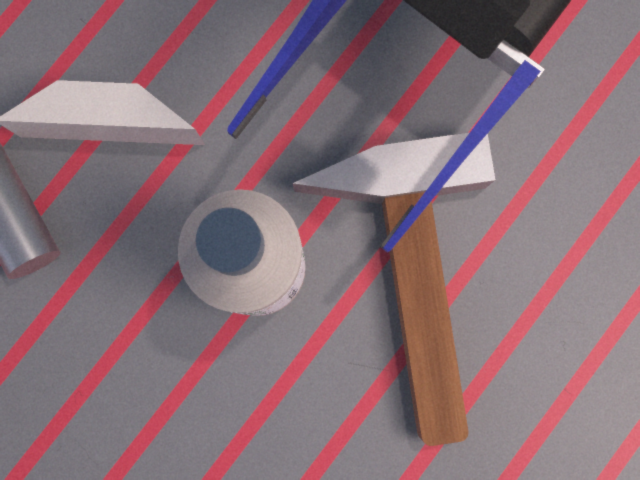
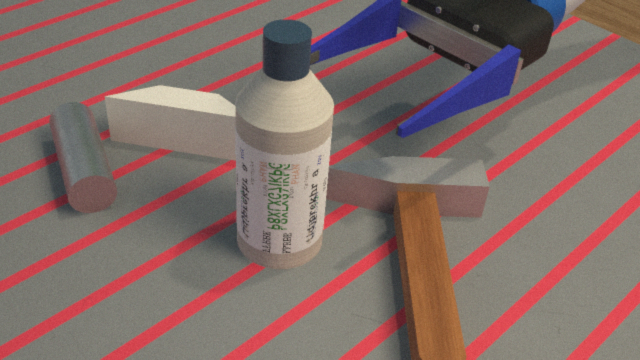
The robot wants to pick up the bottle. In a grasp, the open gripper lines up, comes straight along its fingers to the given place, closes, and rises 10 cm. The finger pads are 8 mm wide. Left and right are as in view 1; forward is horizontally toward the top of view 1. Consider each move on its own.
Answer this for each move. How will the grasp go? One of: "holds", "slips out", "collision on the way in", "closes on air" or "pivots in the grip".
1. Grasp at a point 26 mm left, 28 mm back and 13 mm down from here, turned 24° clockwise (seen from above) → holds
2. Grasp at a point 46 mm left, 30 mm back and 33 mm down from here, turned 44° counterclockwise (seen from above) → holds
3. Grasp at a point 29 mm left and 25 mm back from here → holds
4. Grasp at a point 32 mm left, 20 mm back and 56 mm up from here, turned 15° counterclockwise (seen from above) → slips out
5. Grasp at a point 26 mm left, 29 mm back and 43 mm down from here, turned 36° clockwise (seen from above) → holds
